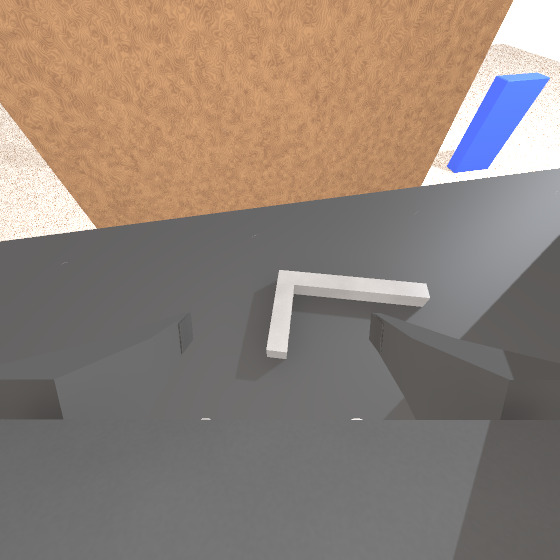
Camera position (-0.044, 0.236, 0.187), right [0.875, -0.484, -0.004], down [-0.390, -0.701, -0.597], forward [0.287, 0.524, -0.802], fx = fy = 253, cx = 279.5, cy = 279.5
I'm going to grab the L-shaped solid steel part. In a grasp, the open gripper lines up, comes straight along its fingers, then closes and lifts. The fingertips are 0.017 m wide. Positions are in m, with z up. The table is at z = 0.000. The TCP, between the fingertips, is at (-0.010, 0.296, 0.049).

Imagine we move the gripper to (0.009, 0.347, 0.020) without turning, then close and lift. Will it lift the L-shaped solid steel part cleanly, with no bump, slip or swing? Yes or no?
No
